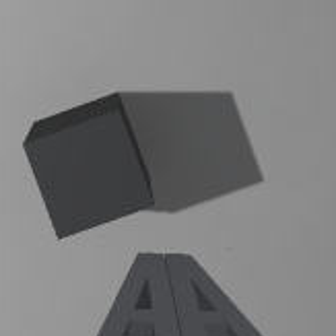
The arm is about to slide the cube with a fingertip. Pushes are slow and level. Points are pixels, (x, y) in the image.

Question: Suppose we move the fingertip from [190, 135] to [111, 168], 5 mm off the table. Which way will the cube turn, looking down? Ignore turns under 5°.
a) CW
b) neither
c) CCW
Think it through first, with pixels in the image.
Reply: In the image, it goes mostly left.
The center of mass is at [90, 160]. Projected to the push's height, it's at [91, 151].
The push's line passes below the center of mass.
Pushing left, below the center of mass, turns it clockwise.
Answer: a
